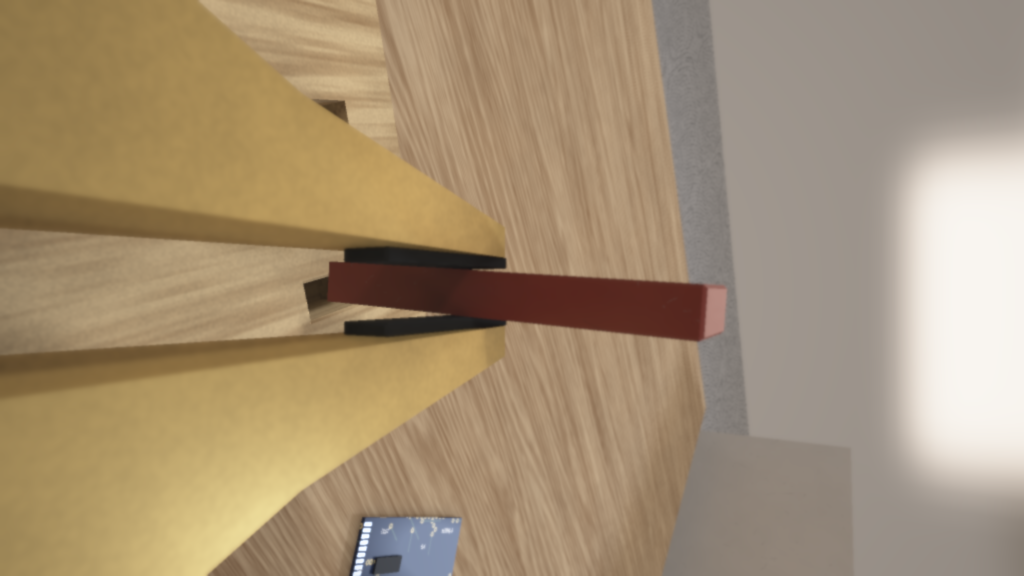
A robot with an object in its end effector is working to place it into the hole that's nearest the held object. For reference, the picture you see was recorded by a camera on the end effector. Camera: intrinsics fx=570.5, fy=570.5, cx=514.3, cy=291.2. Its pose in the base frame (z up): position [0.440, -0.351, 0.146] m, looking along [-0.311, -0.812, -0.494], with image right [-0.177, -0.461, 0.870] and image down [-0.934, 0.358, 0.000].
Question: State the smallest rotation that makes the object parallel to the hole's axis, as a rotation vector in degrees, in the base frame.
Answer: [1, 4, 0]
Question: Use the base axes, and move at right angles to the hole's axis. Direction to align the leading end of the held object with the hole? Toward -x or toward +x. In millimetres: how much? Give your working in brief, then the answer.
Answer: Move toward the bottom of the picture ≈ 2.3 mm, along [-0.94, 0.35, 0.00]
Move away from the viewer ≈ 5.2 mm, along [-0.35, -0.94, 0.00]
x: 2.3 × -0.94 + 5.2 × -0.35 = -4.0 mm
=> 4.0 mm -x
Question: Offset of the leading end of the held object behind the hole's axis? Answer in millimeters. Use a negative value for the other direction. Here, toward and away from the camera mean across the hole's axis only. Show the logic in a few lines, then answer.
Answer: Tip at (358, 281), hole at (339, 292)
Gap along the axis ≈ 11.3 mm
Pushed straight in, it lands at (321, 282)
Its miss has a component of 17.2 px toward the viewer
Scale that way ≈ 3.32 px/mm
Offset = 17.2 / 3.32 = 5.2 mm
=> -5.2
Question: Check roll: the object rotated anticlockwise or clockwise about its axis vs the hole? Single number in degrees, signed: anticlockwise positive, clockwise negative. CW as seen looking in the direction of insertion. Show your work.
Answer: Across its tip, its midline runs from (357, 297) to (358, 265)
Matched to the hole, that would run from (360, 297) to (356, 266)
So it's rolled about 14° clockwise
=> -14
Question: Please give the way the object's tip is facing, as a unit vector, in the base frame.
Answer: [0.07, -0.02, -1.00]
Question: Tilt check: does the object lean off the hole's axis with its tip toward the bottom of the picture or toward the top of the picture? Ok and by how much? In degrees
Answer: 4° up
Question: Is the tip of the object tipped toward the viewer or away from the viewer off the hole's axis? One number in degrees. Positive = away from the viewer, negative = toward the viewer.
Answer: 0
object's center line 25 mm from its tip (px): (451, 289)
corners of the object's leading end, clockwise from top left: (329, 264), (385, 267), (383, 297), (327, 298)
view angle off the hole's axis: 43°
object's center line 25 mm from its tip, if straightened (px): (451, 280)
